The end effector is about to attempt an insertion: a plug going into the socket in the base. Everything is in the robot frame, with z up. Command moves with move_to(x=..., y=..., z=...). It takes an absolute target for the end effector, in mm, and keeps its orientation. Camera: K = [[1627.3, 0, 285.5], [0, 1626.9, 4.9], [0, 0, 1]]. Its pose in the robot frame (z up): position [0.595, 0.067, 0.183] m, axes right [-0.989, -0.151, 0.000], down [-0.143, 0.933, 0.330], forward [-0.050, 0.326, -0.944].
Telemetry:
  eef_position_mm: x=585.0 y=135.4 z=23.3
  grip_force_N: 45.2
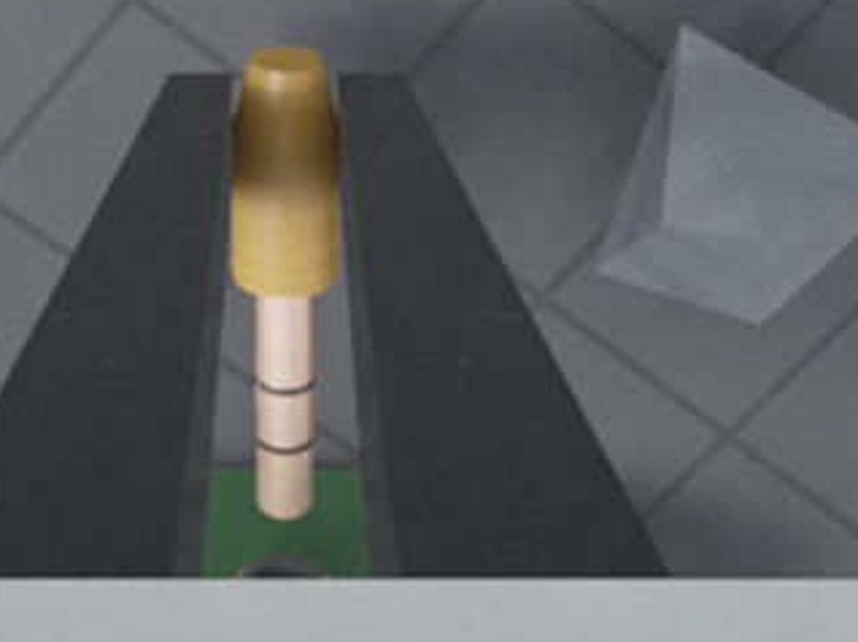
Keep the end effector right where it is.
move_to(x=585.0, y=135.4, z=23.3)
